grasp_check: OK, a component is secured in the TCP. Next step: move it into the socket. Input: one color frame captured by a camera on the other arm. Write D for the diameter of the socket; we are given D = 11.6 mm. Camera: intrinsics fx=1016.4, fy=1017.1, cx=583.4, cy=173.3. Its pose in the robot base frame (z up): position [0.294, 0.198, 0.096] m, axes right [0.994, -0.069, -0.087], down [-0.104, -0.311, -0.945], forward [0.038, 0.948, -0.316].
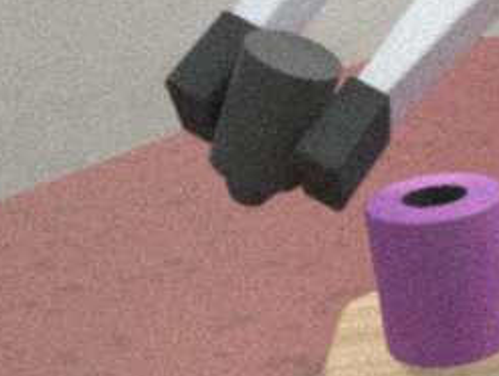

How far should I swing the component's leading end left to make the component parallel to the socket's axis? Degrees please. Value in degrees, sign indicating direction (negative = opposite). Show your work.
Leading end at [247, 196]
20 mm back along its center line: [279, 98]
If it were straight, that would be at [224, 84]
The difference has a component of 53.6 px right
At about 6.28 px/mm, that's 53.6 / 6.28 = 8.5 mm
Its top leans asin(8.5 / 20) = 25° that way, so its leading end points left
Final answer: -25
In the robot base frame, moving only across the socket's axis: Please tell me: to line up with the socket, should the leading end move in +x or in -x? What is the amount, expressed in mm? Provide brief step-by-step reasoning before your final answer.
Move right ≈ 31.0 mm, along [0.98, 0.21, 0.00]
Move away from the camera ≈ -11.3 mm, along [-0.21, 0.98, 0.00]
x: 31.0 × 0.98 + -11.3 × -0.21 = 32.8 mm
Final answer: +x, 32.8 mm
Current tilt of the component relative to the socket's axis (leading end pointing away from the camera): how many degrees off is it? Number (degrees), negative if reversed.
+16
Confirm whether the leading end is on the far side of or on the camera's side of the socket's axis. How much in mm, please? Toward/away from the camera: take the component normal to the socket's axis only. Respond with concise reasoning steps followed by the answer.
Leading end at [247, 196], socket at [434, 195]
Gap along the axis ≈ 1.9 mm
Pushed straight in, it lands at [249, 206]
Its miss has a component of 20.4 px away from the camera
Scale that way ≈ 1.81 px/mm
Offset = 20.4 / 1.81 = 11.3 mm
Final answer: Far side, 11.3 mm
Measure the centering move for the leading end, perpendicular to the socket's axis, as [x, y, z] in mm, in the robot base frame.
[32.6, -4.6, 0.0]
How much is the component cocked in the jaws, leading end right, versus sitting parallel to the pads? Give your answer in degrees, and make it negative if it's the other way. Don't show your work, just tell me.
0
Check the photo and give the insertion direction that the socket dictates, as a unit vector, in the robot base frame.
[0.00, 0.00, -1.00]
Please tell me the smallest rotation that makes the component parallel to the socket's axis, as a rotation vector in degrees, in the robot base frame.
[-10, -28, 0]
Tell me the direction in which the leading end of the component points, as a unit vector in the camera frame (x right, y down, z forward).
[-0.40, 0.82, 0.41]
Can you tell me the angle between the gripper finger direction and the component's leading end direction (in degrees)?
51°
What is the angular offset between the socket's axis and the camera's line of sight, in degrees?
71°
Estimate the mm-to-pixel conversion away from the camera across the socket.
1.9
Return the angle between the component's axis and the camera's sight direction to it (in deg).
58°
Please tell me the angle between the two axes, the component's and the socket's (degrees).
30°
